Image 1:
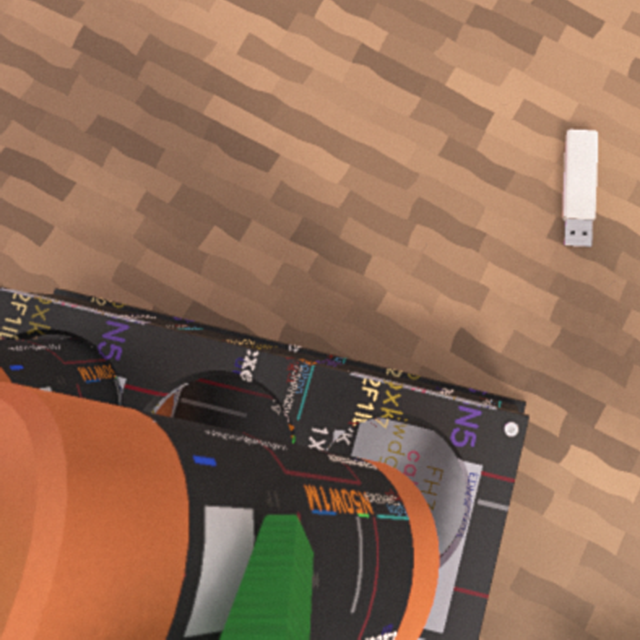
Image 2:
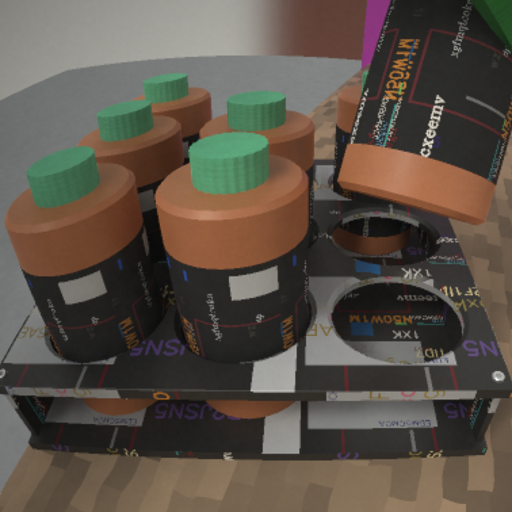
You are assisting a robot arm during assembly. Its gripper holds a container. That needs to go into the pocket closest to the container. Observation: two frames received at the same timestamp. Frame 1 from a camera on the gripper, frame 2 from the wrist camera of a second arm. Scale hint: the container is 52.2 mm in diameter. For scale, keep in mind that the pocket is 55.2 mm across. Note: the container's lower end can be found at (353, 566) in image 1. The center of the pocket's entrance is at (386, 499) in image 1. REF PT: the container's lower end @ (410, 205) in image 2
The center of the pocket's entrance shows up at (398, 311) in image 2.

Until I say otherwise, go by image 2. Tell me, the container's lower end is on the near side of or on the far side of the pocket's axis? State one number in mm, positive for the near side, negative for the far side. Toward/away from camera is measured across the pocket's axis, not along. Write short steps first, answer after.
Image 2: leading end at (410, 205), pocket at (398, 311)
Image 1: leading end at (353, 566), pocket at (386, 499)
Let g be the gap along the axis, d the offset away from image 2's camera, and s the offset to the right in image 2
s ≈ -1.7 mm
In image 2 it looks 36.8 mm out along the axis: 0.77 g + 0.63 d = 36.8
In image 1 it looks 3.1 mm across the axis (right is positive): -0.98 d - 0.18 s = 3.1
Solving: g = 50.1 mm, d = -2.9 mm
Final answer: 2.9
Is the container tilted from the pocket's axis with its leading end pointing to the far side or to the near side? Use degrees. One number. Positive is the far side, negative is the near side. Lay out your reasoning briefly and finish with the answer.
If it were straight, the container would be seen about 64° from end-on
It's seen about 91° from end-on
Its tail end leans 91 - 64 = 27° to the far side, so its leading end points to the near side
Final answer: -27
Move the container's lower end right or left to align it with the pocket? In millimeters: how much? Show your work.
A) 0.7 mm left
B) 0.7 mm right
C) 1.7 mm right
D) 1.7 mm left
Leading end at (410, 205), pocket at (398, 311)
Gap along the axis ≈ 49.9 mm
Pushed straight in, it lands at (394, 315)
Its miss has a component of 4.1 px left
Scale that way ≈ 2.45 px/mm
Offset = 4.1 / 2.45 = 1.7 mm
Final answer: C
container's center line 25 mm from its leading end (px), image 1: (288, 570)
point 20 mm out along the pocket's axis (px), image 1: (372, 518)
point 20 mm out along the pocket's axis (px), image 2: (404, 272)
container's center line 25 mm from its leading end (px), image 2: (429, 137)
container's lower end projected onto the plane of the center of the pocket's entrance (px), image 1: (391, 507)
